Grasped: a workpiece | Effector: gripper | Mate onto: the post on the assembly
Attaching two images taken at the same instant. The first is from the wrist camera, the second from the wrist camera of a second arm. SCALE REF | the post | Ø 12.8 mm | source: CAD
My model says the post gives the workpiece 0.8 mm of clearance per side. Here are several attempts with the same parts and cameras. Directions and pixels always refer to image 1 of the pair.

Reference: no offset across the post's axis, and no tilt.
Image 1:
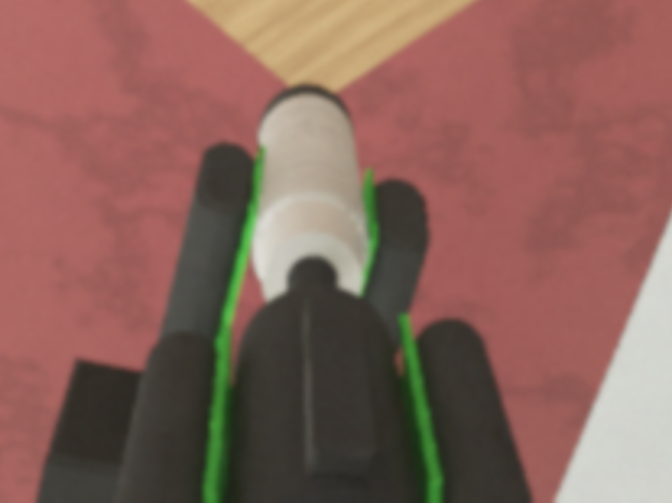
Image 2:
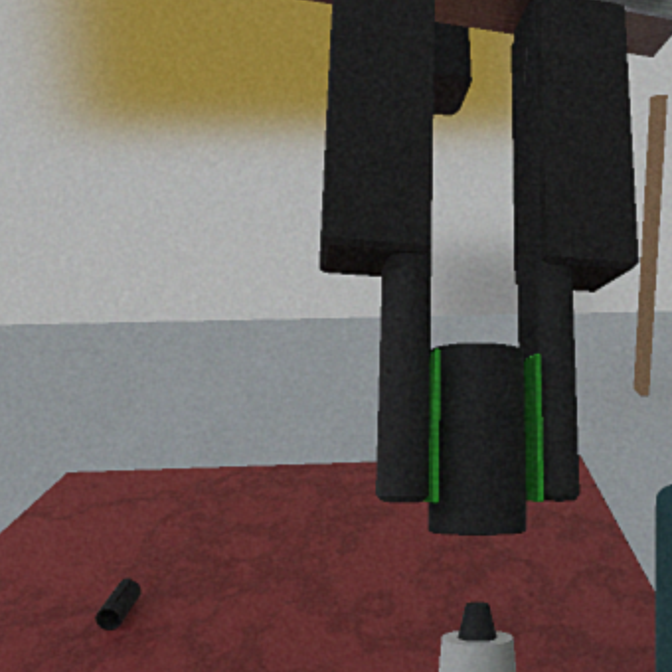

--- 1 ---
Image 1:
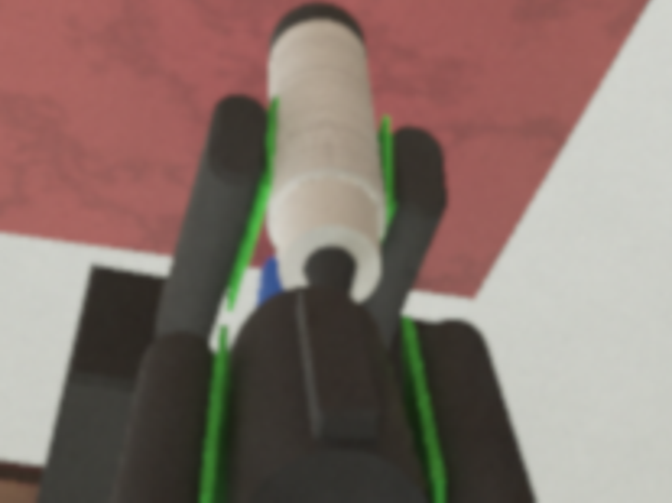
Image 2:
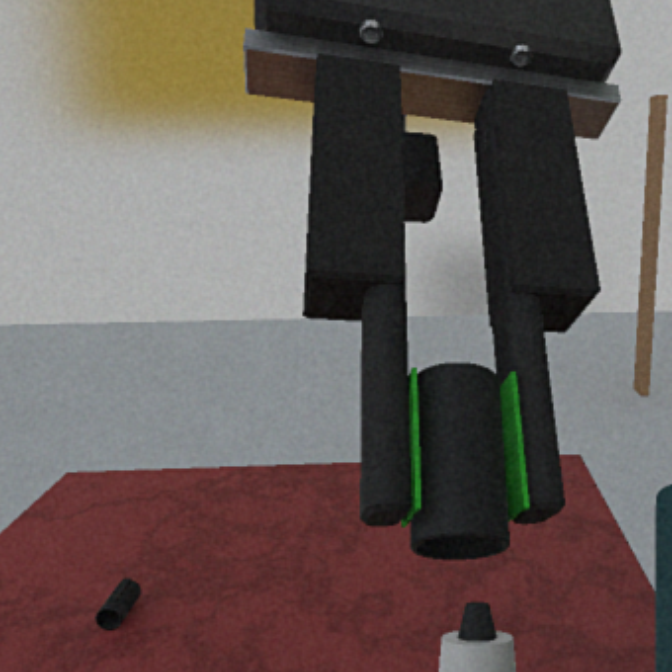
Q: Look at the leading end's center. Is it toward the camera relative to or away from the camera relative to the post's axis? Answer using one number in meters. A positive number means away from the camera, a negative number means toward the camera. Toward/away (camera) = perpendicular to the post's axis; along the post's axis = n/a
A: -0.0001
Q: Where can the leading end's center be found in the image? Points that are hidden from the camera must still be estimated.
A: (307, 367)
